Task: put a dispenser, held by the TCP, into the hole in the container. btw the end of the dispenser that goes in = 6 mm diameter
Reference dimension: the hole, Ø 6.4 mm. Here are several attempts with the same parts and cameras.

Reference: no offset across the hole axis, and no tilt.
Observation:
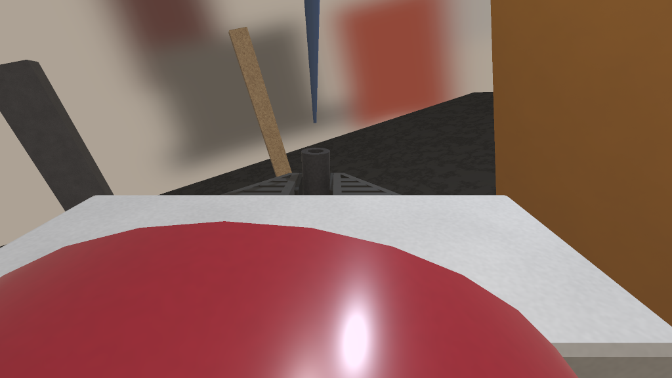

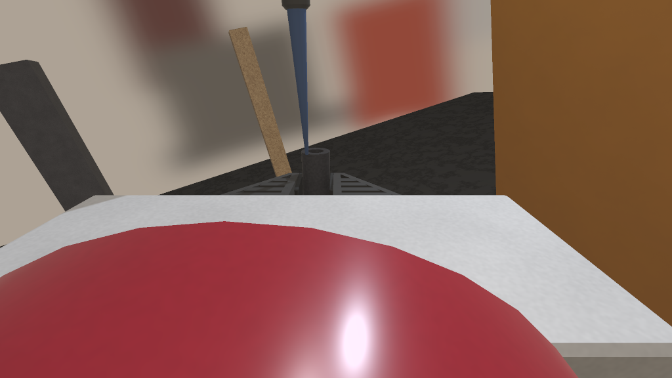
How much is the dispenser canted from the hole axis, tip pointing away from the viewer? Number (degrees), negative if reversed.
5
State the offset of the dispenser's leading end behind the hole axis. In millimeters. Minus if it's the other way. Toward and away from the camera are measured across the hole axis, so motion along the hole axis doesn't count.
-6.0
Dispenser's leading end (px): (306, 154)
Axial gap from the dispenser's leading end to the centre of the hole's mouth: 0.2 mm

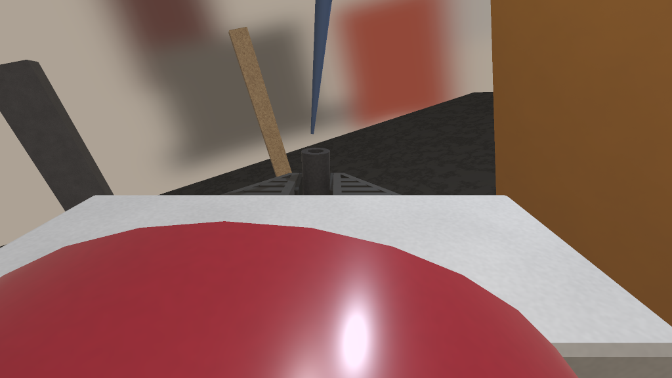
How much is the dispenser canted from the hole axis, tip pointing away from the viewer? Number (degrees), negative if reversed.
-10
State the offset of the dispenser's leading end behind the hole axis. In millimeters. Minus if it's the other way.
-3.7
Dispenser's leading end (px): (312, 134)
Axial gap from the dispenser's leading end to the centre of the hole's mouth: 7.5 mm

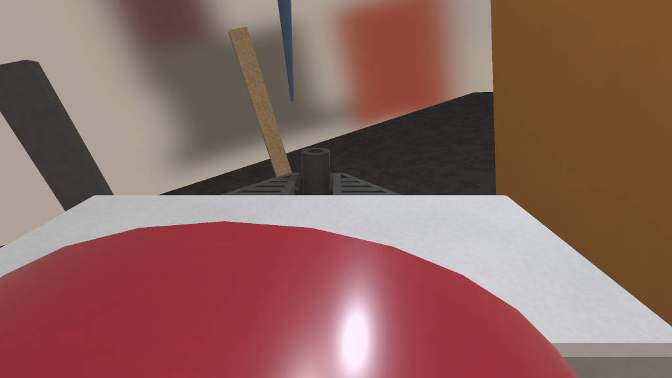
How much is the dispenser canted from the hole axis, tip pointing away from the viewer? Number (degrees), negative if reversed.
6
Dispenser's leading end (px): (292, 100)
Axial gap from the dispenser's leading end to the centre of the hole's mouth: 19.4 mm

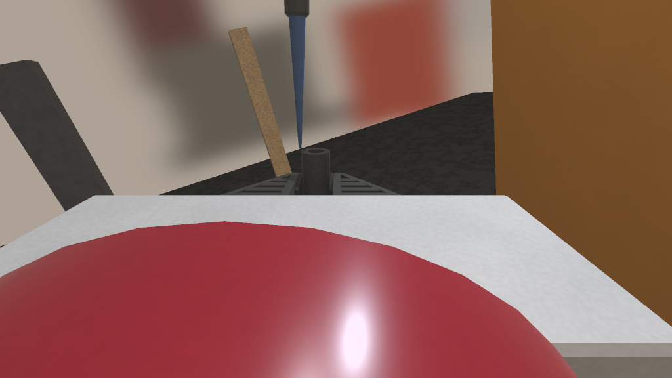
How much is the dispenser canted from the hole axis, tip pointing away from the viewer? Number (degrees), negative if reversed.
0
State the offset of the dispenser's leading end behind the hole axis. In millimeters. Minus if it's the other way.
4.7
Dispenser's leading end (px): (300, 148)
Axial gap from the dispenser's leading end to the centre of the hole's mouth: 0.2 mm

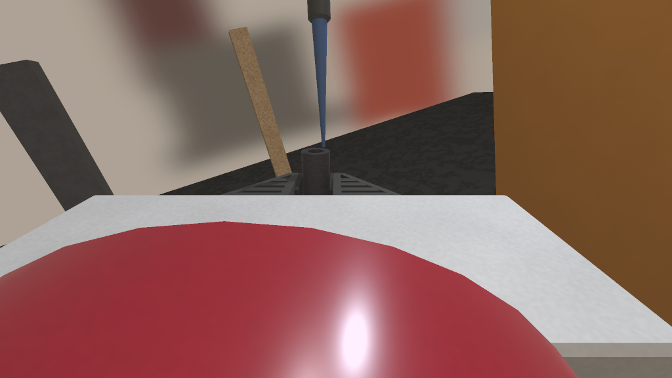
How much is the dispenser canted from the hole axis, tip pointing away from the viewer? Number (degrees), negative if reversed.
-15
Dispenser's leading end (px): (323, 147)
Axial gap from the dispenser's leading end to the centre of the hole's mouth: 1.5 mm

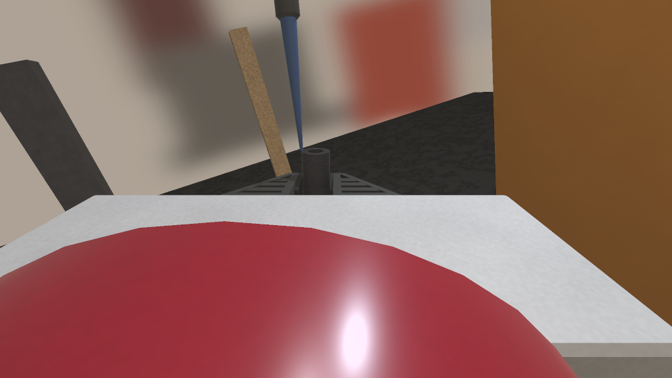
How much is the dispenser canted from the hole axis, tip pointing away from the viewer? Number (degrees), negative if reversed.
-7
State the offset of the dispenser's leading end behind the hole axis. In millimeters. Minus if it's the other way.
-0.1
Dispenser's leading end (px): (301, 150)
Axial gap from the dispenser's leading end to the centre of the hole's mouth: 0.2 mm
